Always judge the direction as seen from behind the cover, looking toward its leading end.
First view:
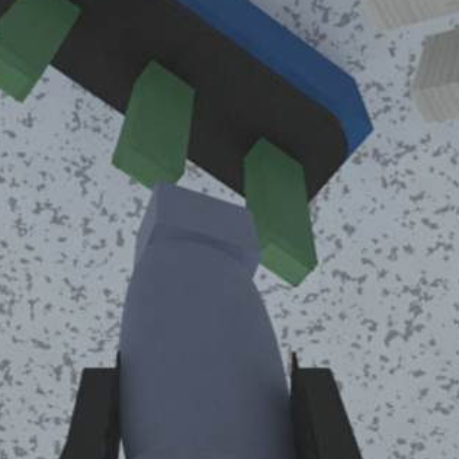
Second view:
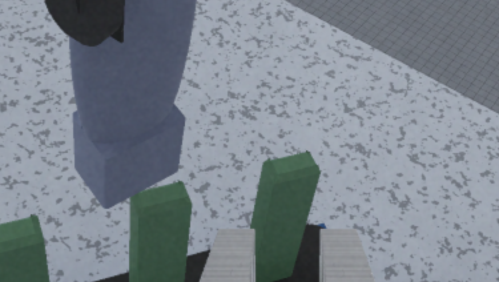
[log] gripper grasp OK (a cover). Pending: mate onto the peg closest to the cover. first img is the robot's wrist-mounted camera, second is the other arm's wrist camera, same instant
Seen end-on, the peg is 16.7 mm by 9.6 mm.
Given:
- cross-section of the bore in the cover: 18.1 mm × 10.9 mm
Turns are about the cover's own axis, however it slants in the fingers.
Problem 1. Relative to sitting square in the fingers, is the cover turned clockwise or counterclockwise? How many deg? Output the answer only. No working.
clockwise, 19.2 degrees
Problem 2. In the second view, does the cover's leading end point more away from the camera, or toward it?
away
